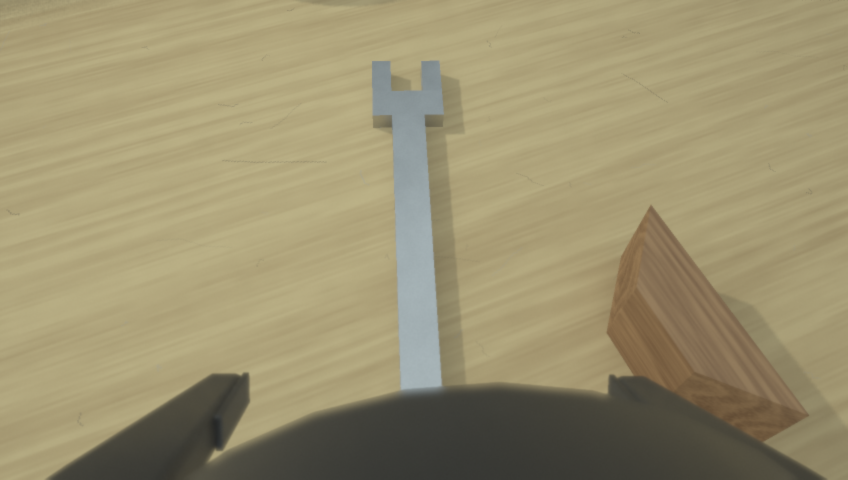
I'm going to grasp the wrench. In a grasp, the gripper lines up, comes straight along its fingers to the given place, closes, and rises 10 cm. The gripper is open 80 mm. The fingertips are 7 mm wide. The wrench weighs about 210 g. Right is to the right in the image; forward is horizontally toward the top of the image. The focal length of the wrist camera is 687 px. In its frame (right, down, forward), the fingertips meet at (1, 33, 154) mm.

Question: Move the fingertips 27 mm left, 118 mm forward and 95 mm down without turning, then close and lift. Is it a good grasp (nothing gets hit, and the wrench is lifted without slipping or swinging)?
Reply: Yes

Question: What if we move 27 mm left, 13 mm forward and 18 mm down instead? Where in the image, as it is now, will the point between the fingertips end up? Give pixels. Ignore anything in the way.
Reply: (319, 362)

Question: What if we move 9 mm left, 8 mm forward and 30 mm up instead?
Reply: (388, 297)

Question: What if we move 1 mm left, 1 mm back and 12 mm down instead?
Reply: (424, 409)

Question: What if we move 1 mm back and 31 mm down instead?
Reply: (424, 432)

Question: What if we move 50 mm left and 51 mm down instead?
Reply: (247, 445)

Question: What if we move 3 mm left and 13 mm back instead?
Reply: (414, 447)
